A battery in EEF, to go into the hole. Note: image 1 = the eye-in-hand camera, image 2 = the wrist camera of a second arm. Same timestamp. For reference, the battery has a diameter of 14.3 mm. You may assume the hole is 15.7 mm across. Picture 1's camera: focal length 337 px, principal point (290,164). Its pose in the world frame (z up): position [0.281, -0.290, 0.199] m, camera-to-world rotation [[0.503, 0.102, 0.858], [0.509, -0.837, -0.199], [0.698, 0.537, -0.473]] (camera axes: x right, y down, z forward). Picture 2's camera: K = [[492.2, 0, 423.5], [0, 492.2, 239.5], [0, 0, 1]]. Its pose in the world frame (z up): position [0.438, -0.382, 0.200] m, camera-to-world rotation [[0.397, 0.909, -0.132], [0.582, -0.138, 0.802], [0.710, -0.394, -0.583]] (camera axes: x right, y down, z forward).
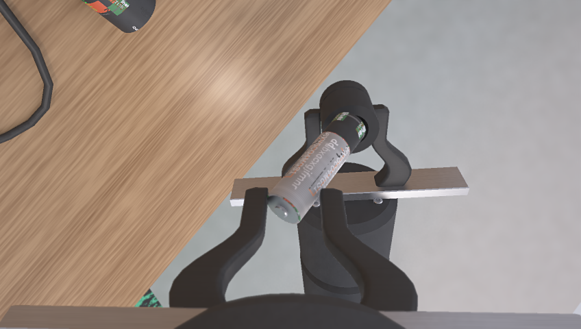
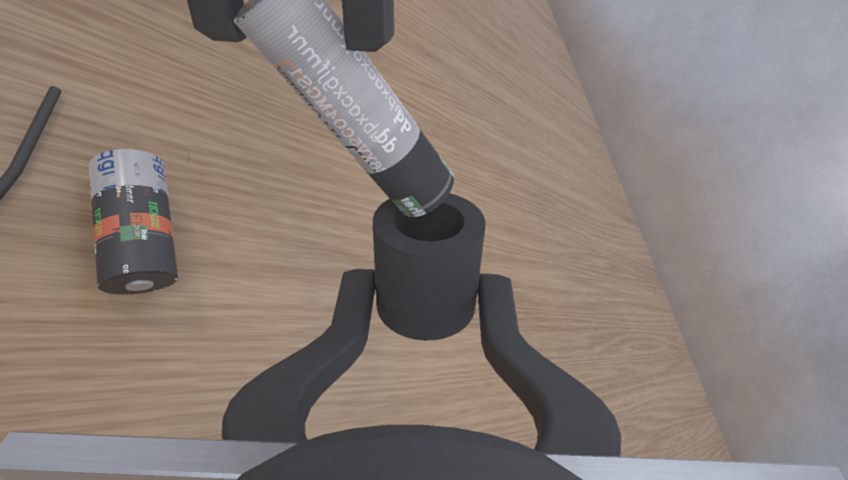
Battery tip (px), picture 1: (350,126)
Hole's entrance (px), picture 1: (350,130)
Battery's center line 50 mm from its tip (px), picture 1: (282,209)
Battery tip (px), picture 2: (427,193)
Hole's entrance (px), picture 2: (429,219)
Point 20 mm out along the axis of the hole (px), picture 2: (432,136)
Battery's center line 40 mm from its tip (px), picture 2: (306,42)
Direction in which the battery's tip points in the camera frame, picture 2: [0.53, 0.60, 0.59]
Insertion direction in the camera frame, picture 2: [-0.03, 0.79, 0.61]
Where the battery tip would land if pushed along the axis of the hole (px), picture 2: (426,207)
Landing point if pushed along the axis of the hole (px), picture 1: (349,121)
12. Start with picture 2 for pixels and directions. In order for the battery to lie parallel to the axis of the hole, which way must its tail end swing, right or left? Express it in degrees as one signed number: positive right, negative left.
+33
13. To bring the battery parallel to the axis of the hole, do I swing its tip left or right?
Left
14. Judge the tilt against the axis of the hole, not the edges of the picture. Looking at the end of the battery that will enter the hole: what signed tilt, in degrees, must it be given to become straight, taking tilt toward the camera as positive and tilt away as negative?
8°
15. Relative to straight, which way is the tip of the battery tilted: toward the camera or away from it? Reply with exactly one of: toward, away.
away
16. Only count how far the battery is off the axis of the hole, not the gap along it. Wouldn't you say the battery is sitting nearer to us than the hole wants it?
No
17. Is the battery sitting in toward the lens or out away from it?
out
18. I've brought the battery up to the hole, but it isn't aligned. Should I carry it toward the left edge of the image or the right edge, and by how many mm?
The right edge, 0.6 mm
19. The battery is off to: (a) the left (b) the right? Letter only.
a
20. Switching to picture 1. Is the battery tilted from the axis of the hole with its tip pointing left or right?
Right
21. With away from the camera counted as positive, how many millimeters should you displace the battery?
4.7 mm
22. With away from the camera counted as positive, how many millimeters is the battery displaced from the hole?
-4.7 mm
